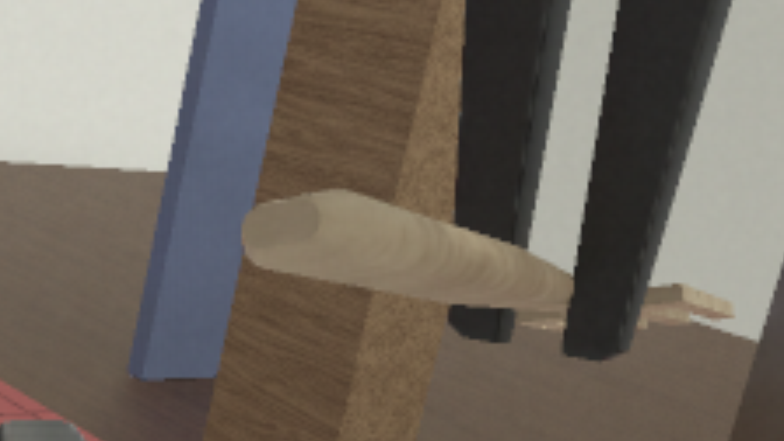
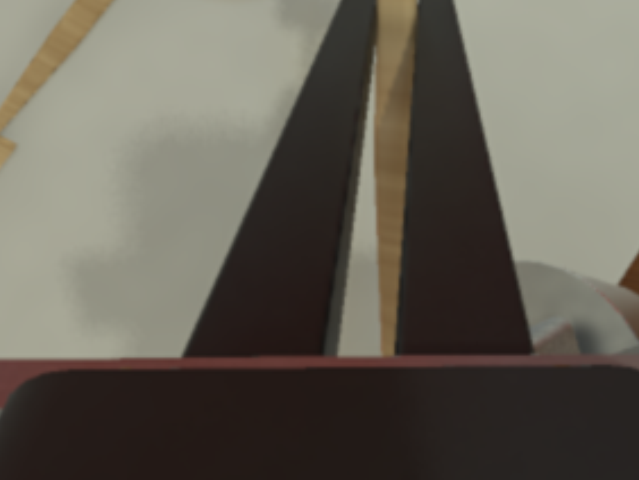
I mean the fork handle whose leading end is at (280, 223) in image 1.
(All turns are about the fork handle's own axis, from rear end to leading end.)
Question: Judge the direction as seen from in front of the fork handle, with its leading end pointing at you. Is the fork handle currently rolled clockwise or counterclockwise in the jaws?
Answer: Counterclockwise
